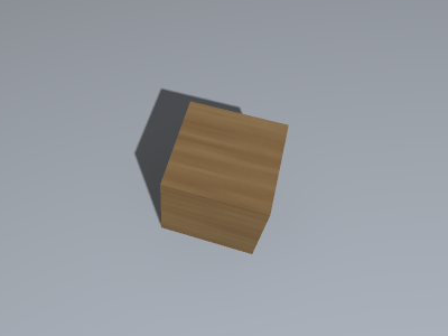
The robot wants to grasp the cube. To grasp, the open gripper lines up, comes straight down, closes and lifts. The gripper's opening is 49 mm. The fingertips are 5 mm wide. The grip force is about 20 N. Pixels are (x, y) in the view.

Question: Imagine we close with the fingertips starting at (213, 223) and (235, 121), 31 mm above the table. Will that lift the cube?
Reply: Yes
